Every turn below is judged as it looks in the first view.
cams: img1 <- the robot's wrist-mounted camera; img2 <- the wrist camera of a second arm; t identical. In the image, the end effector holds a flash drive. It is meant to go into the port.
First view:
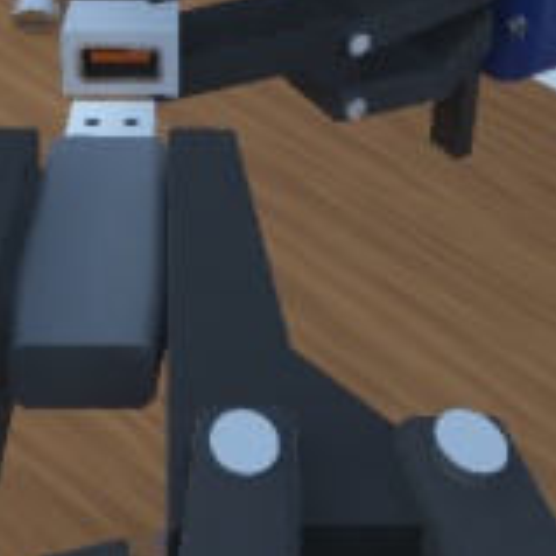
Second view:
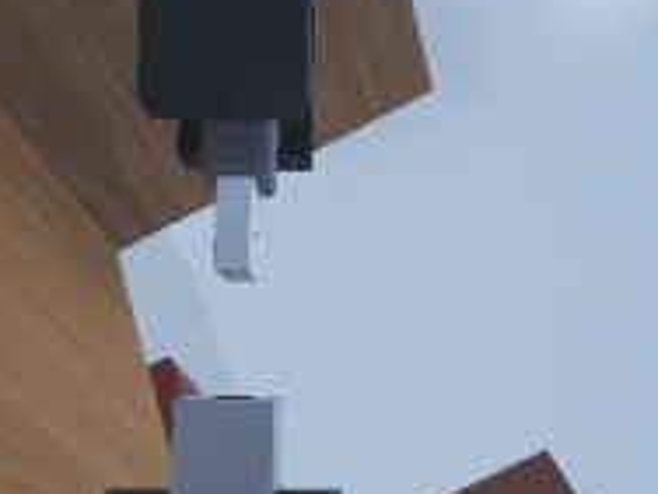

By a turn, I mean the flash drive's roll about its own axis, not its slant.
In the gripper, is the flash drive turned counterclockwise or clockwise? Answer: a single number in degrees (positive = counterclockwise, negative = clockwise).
0

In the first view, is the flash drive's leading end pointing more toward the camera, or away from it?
Away
